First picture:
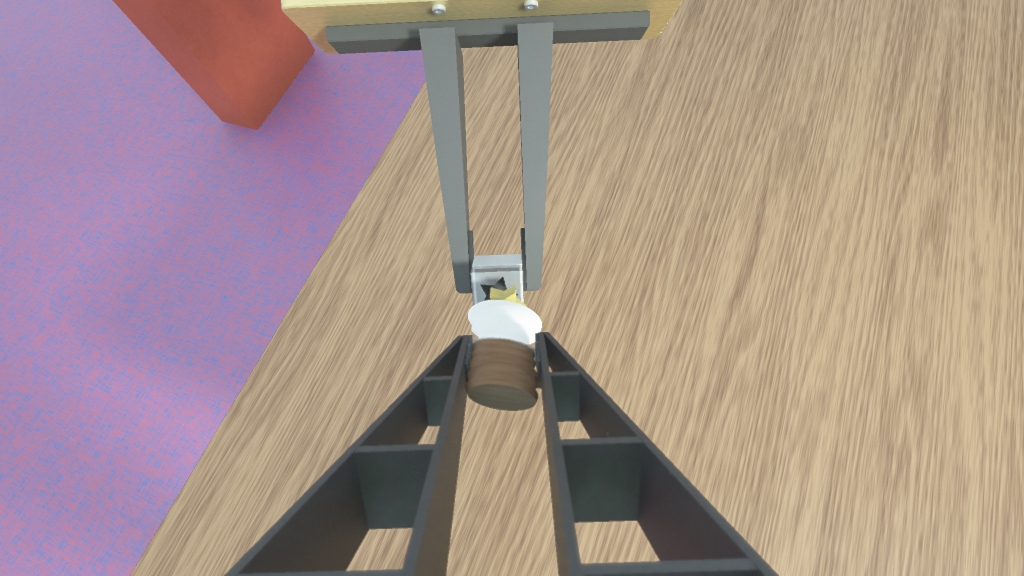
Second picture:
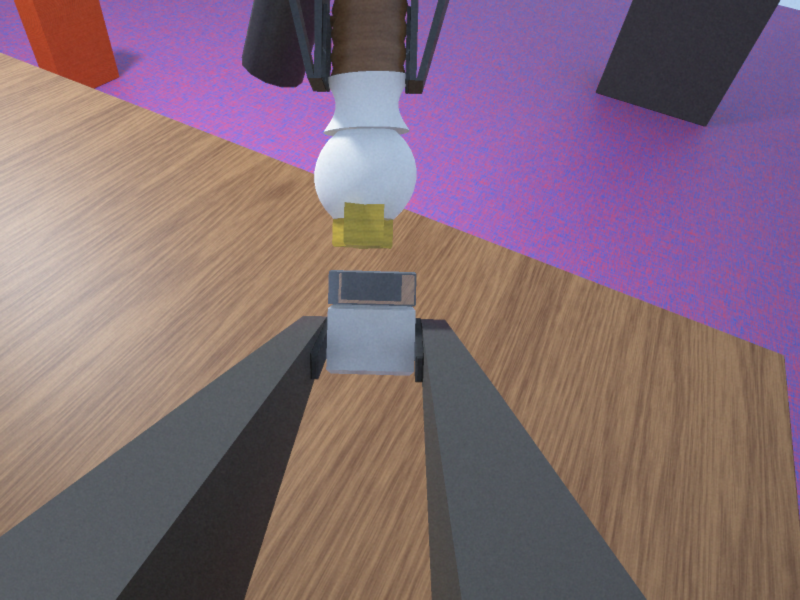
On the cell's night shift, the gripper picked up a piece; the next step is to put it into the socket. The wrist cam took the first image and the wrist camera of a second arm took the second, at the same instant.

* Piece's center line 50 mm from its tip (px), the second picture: (368,45)
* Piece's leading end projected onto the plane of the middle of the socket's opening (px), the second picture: (361,272)
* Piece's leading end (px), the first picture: (505,300)

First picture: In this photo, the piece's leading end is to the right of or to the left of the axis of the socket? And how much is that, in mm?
Right, 3.2 mm
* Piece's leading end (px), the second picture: (362,247)
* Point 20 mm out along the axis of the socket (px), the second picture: (377,192)

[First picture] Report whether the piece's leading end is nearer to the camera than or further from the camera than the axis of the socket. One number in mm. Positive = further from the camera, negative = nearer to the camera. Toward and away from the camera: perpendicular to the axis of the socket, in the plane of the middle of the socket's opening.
-0.3

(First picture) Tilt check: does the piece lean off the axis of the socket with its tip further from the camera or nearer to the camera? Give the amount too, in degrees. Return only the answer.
0°
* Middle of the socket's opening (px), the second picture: (375,272)
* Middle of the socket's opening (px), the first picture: (497,295)
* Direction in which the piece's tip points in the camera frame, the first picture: [0.01, -0.36, 0.93]
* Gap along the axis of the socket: 6.3 mm
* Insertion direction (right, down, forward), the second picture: [-0.03, 1.00, 0.00]

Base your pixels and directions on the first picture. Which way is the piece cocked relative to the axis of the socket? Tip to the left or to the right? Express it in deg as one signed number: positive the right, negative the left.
0
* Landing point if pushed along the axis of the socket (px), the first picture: (505,294)
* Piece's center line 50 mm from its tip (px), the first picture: (503,364)
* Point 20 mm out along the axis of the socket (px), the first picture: (496,315)

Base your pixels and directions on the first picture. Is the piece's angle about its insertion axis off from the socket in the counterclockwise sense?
No.

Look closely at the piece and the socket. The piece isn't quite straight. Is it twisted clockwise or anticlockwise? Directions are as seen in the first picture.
clockwise
